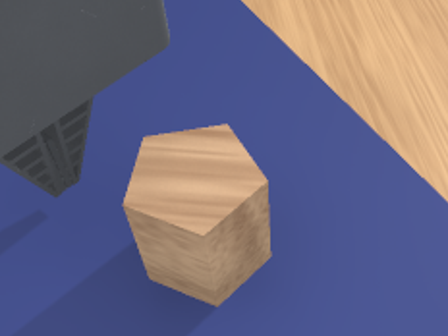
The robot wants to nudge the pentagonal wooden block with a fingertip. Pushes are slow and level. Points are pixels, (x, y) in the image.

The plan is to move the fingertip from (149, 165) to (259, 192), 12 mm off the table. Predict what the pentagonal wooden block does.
It slides, and turns clockwise by about 55° (seen from above).

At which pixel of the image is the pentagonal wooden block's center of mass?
(201, 216)

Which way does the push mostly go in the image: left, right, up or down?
right
